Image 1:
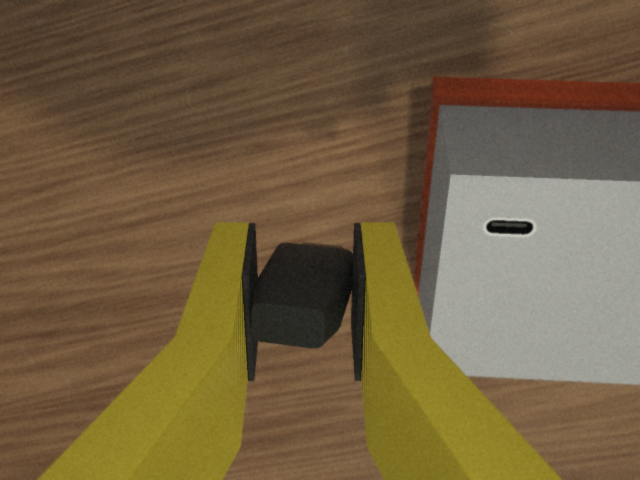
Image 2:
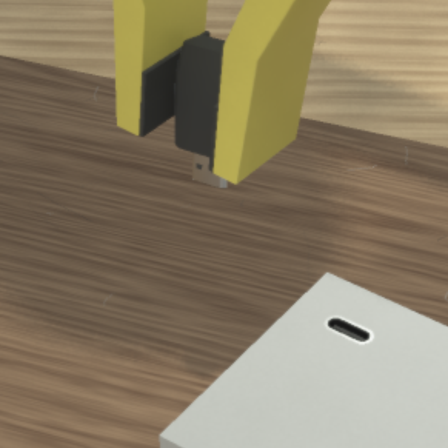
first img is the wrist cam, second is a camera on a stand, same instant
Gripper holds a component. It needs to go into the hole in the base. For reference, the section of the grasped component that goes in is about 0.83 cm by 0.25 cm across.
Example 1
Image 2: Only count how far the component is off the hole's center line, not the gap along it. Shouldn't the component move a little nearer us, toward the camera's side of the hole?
Yes
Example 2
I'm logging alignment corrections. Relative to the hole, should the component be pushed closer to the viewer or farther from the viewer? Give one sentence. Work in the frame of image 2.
It should be pushed closer to the viewer.
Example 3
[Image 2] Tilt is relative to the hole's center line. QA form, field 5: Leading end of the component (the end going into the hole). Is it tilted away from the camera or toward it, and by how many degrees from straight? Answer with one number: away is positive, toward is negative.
-16°
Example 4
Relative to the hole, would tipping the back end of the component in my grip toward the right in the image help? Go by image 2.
No
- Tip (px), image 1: (322, 250)
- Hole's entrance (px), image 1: (509, 227)
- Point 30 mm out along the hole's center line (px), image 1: (536, 335)
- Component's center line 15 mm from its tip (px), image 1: (305, 286)
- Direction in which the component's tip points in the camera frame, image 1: [0.18, -0.36, 0.91]
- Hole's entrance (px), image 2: (348, 329)
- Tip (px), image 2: (210, 183)
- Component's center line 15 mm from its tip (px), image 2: (211, 109)
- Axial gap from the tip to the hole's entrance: 16 mm
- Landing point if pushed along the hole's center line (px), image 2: (213, 247)
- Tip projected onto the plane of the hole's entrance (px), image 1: (327, 199)
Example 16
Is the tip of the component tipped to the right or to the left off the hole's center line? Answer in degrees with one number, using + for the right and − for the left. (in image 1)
5
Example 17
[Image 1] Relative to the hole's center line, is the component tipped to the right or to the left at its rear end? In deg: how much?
Left, 5°
